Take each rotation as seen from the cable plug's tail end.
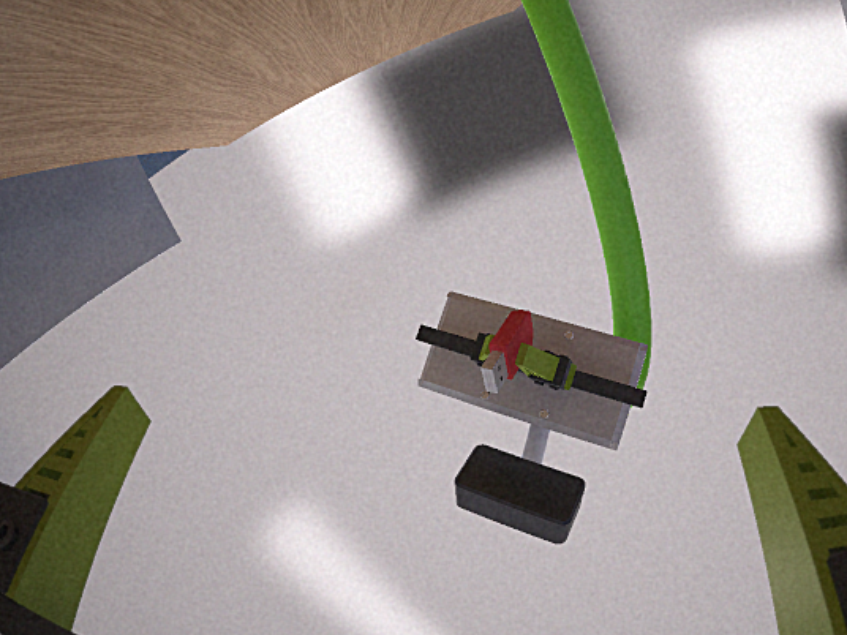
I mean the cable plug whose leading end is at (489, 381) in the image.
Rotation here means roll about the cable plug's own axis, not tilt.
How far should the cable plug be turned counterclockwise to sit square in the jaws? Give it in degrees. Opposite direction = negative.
+10
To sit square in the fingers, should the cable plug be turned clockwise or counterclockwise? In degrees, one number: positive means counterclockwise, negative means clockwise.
+10
